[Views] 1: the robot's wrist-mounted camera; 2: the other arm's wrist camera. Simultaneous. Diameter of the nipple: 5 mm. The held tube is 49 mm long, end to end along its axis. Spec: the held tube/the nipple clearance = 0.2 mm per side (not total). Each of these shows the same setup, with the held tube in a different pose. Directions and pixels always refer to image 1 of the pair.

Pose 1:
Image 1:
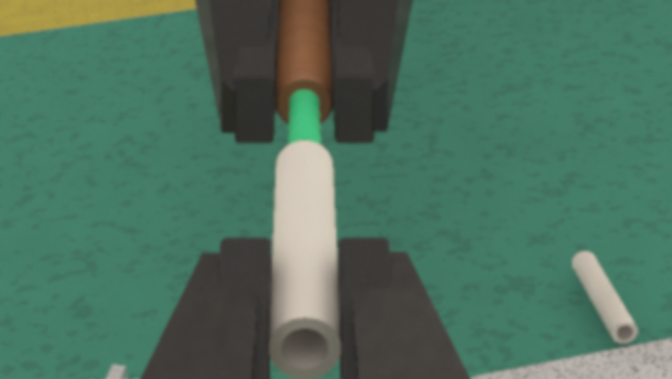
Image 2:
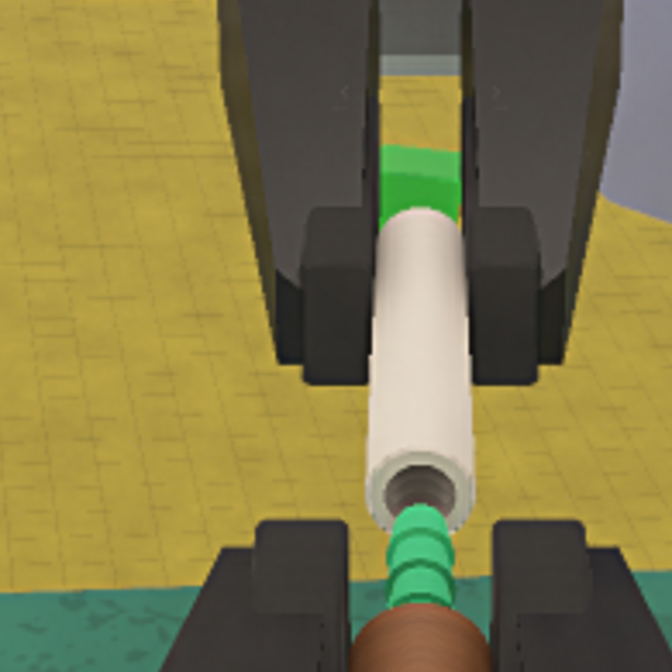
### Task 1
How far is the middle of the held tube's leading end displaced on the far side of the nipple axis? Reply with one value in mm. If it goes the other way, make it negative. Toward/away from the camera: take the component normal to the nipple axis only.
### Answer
0.0
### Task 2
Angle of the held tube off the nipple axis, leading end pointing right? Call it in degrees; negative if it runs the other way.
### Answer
0
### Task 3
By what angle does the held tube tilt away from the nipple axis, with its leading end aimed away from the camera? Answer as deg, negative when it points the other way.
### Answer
0

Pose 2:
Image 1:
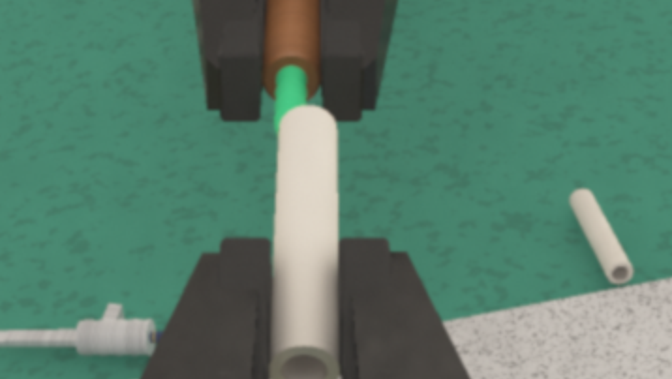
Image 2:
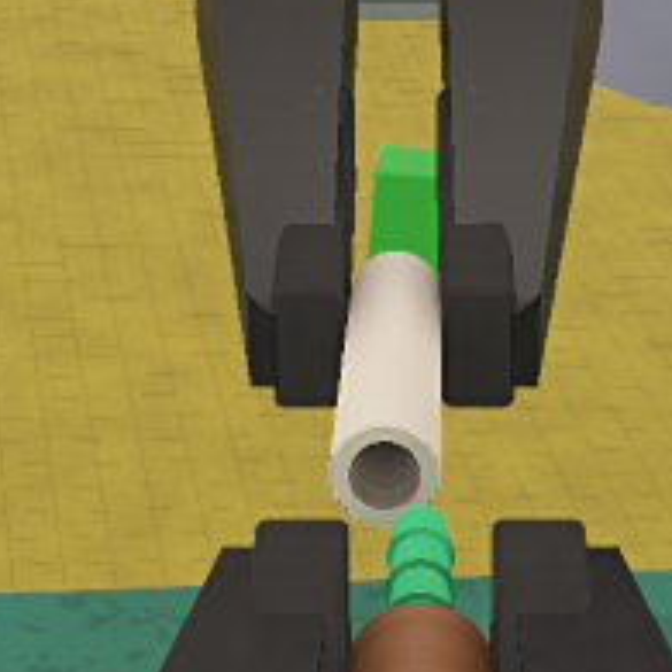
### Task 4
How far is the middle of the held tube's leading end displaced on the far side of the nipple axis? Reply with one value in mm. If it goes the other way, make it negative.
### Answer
-2.8
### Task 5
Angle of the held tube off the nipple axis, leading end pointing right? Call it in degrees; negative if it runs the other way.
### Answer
0
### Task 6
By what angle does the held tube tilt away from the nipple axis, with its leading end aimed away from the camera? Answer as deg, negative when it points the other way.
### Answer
-7

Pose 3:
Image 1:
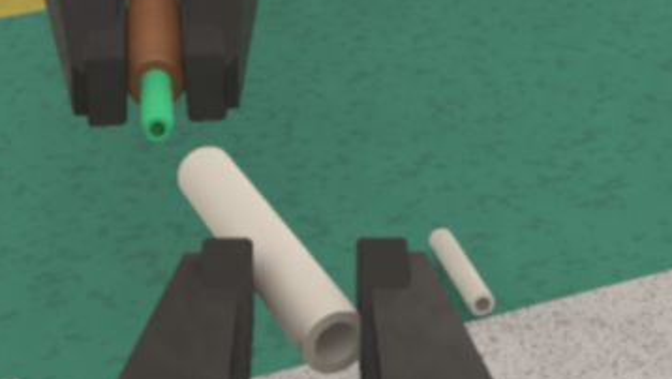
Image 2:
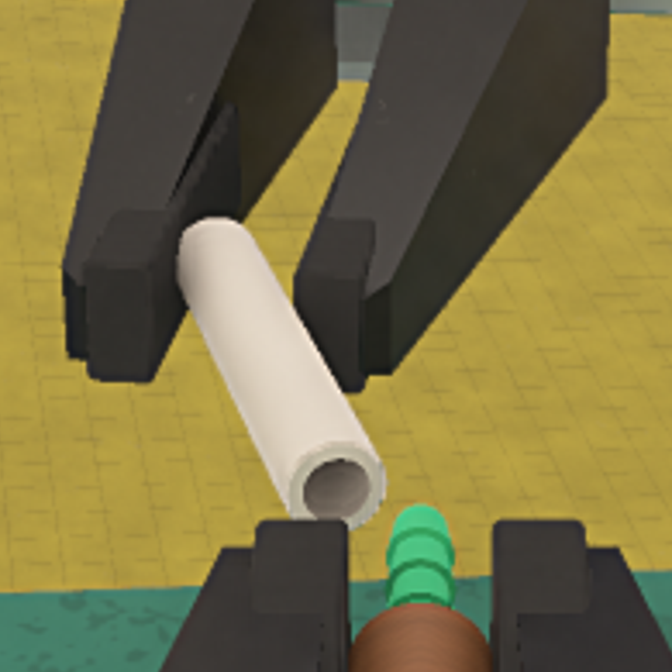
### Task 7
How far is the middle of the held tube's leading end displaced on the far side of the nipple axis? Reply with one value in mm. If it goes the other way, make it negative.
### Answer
2.7
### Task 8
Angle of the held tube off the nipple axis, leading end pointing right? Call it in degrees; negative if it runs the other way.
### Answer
-16
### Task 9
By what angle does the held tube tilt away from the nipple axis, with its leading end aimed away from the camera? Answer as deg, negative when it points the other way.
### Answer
-1

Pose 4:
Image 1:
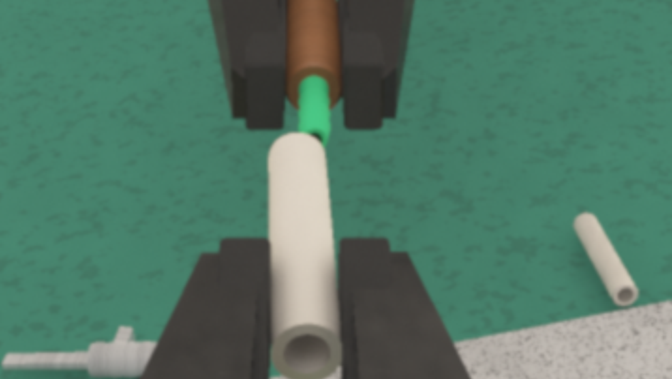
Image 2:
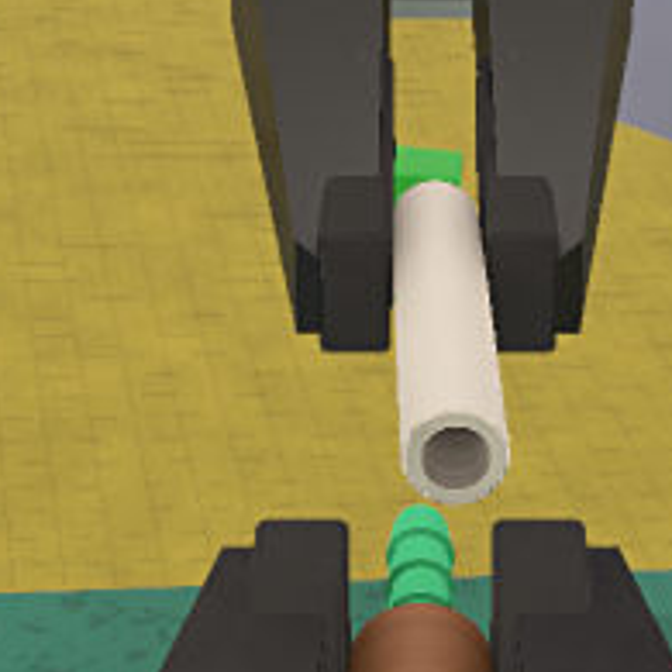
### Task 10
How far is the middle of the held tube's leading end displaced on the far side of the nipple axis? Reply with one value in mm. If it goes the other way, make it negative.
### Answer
-1.5
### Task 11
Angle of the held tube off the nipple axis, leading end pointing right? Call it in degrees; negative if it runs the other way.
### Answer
-2
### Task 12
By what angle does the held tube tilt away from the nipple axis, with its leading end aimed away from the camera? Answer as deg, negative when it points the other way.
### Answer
0

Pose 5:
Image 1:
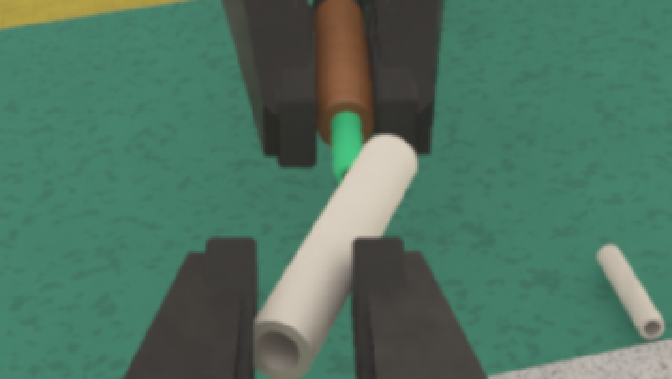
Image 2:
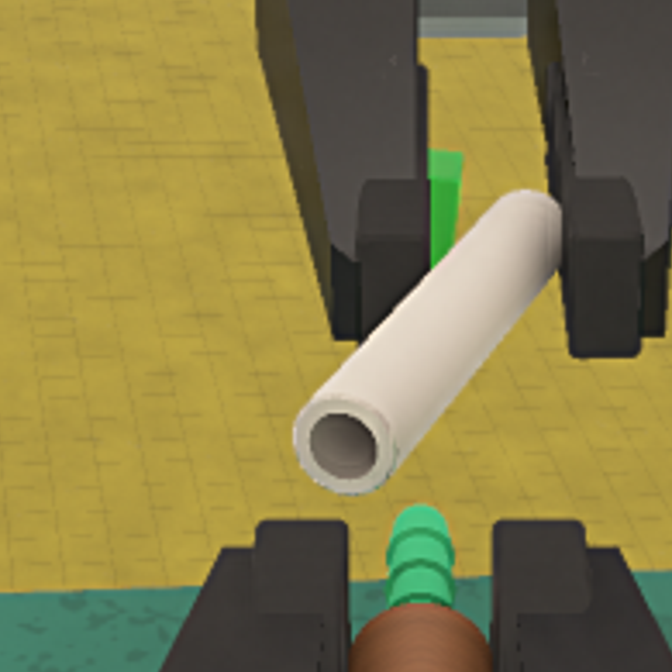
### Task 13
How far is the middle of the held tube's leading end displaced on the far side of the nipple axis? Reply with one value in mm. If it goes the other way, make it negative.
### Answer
-4.3
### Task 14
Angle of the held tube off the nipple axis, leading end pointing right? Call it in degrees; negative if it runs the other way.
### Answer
19
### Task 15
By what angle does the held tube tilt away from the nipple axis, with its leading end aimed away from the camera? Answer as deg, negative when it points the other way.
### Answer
0

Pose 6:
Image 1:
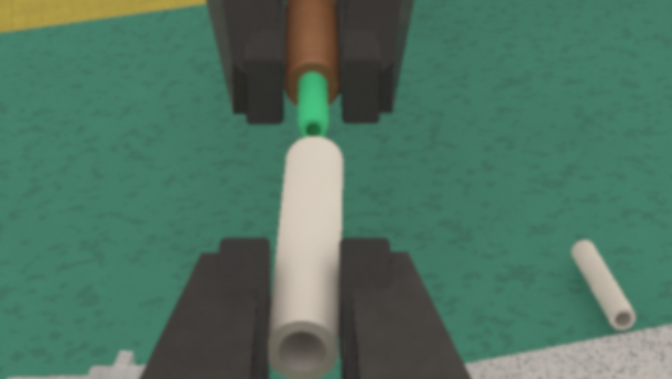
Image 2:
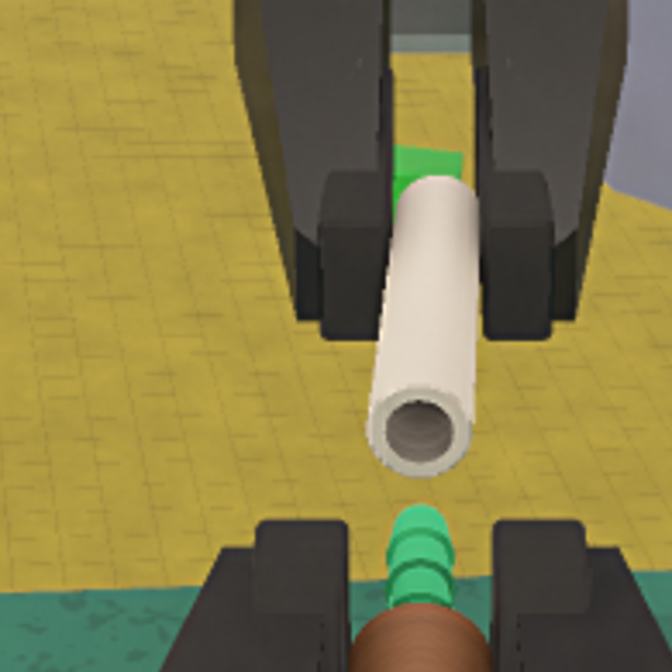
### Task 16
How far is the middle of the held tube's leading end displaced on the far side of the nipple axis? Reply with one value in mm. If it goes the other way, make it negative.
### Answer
-1.1
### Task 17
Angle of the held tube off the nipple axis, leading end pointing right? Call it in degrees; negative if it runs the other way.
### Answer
2
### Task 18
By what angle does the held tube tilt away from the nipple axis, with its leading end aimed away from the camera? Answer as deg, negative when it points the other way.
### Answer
-1
